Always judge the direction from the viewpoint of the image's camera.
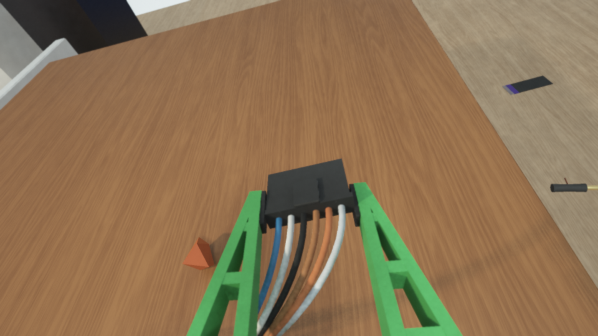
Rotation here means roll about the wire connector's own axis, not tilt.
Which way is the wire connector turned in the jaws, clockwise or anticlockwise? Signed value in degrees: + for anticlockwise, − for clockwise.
10

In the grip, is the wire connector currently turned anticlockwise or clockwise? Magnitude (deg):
anticlockwise, 10°
